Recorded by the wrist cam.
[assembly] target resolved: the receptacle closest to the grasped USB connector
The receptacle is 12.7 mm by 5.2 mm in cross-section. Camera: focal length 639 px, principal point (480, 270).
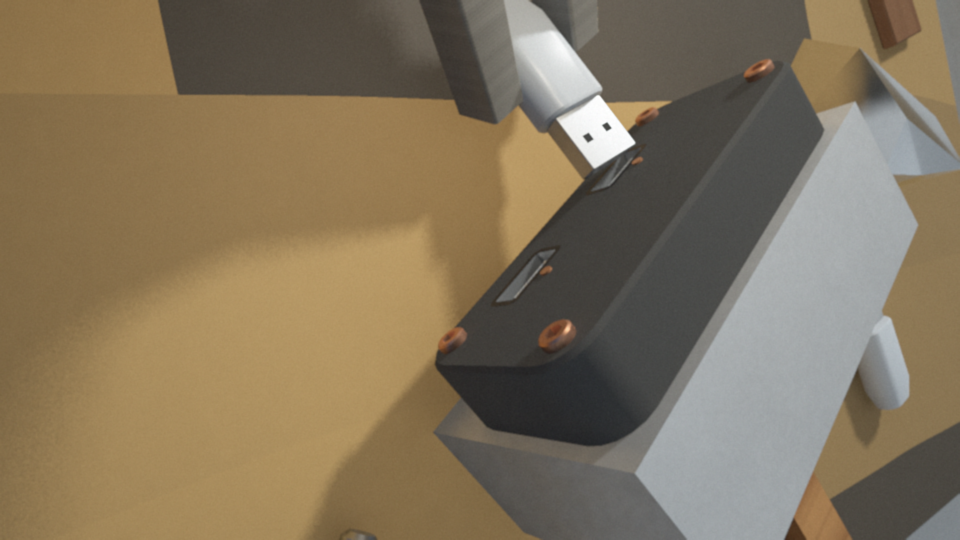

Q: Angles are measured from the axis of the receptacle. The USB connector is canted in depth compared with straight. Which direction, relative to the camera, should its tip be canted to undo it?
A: Away from the camera
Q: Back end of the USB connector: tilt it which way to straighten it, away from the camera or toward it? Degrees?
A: Toward the camera, 22.0°
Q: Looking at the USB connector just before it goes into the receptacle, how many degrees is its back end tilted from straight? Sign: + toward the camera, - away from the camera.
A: -22.0°
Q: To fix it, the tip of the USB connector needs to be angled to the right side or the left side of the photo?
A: It needs to be angled to the left side.
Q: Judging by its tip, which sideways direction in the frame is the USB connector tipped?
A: Right
